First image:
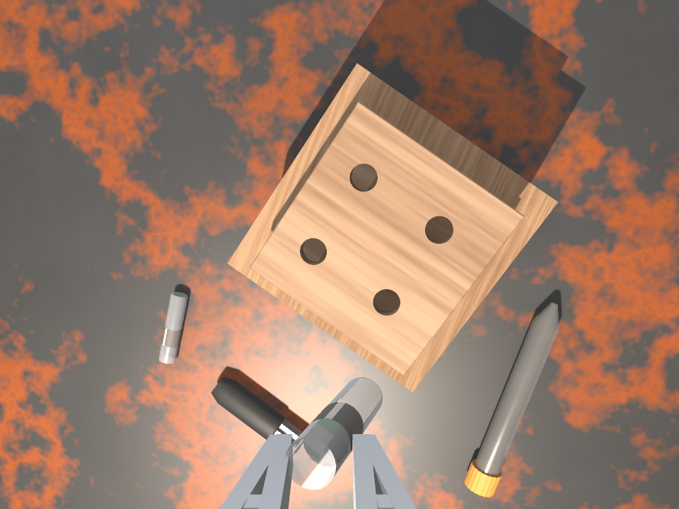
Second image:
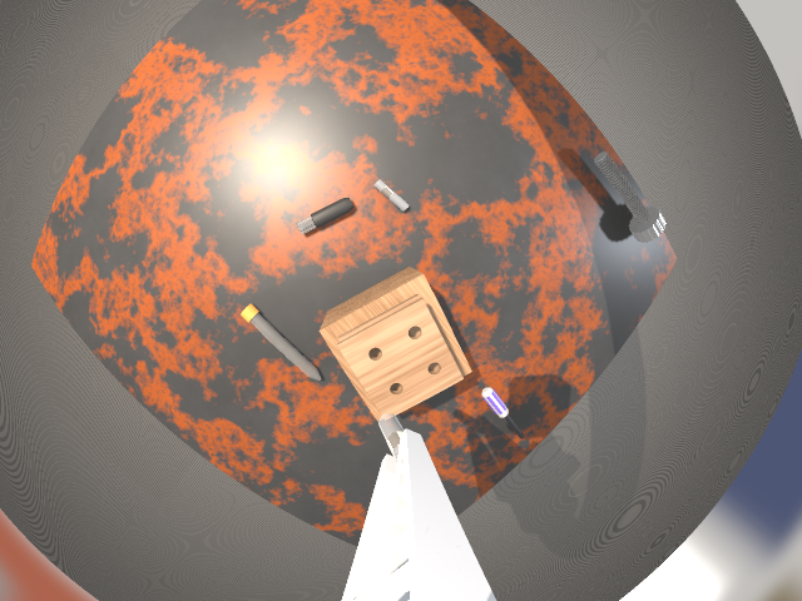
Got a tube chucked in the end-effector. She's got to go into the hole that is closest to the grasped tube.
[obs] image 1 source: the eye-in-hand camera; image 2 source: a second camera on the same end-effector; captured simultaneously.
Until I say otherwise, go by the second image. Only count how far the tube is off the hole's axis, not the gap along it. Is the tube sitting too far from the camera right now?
Yes

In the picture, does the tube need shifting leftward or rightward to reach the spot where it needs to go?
It needs shifting leftward.

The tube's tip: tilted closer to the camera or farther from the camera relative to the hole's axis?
farther

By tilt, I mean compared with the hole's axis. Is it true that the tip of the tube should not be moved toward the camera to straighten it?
No

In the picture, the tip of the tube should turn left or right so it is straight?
right
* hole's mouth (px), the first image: [386, 302]
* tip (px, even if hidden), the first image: [364, 395]
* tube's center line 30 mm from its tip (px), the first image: [322, 447]
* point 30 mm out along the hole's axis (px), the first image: [381, 326]
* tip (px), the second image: [387, 421]
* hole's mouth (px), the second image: [375, 354]
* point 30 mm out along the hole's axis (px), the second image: [377, 370]
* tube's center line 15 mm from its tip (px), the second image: [395, 436]
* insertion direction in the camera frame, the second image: [-0.12, -0.18, 0.98]
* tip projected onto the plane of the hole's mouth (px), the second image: [376, 354]
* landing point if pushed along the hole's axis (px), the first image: [386, 299]
